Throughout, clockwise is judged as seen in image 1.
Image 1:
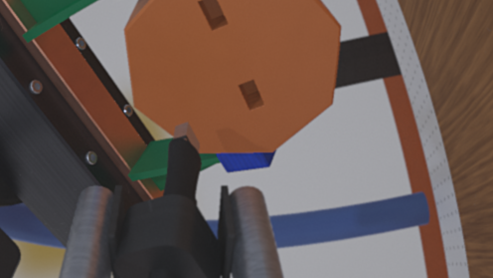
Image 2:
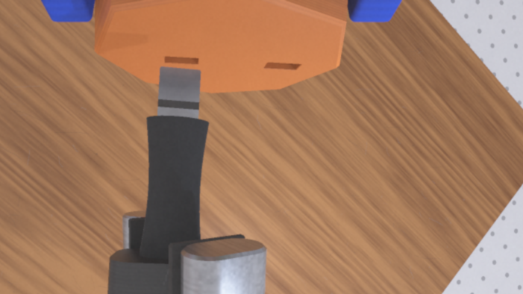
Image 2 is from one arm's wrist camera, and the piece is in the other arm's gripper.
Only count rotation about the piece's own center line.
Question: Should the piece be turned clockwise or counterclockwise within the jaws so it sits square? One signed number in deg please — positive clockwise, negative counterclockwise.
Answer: 26
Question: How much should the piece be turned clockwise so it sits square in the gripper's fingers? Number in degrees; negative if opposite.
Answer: 26
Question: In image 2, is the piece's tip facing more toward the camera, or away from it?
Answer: away
